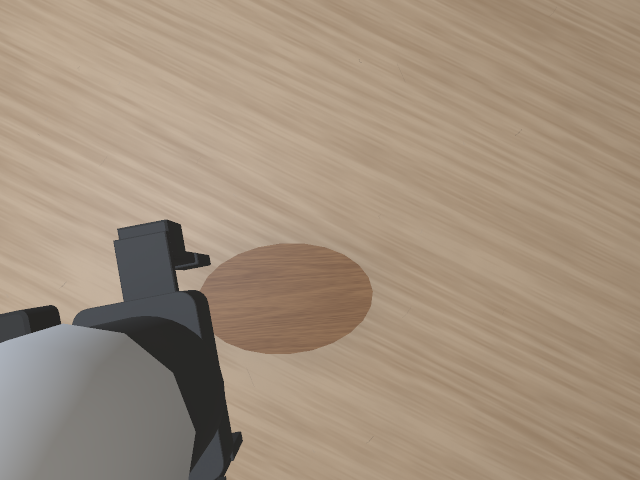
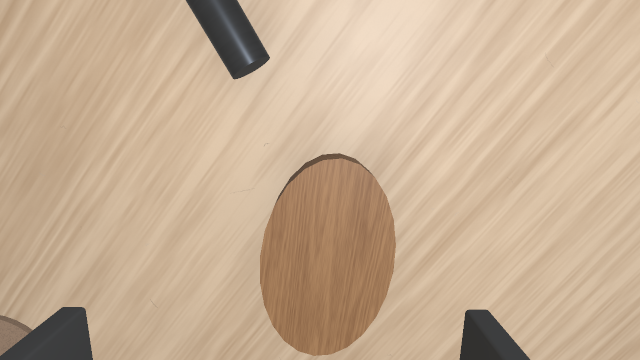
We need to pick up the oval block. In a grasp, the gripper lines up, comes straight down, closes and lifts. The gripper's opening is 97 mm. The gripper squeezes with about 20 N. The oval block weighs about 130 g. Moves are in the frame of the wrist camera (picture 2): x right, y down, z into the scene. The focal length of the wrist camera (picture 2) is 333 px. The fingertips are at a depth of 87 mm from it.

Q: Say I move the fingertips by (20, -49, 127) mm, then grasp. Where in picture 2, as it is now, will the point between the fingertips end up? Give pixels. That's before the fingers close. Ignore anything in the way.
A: (334, 167)

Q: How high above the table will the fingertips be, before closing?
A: 11 mm

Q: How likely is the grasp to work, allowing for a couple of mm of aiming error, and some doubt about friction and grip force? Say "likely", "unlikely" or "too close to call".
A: unlikely

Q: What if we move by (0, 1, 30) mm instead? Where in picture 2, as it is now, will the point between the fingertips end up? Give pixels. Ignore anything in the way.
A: (288, 297)

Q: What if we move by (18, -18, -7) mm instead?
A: (350, 275)

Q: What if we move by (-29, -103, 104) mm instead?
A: (250, 72)

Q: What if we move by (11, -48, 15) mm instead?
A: (319, 157)

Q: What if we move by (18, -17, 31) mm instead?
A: (340, 246)

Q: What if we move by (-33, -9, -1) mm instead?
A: (151, 300)

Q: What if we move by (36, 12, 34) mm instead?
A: (388, 323)
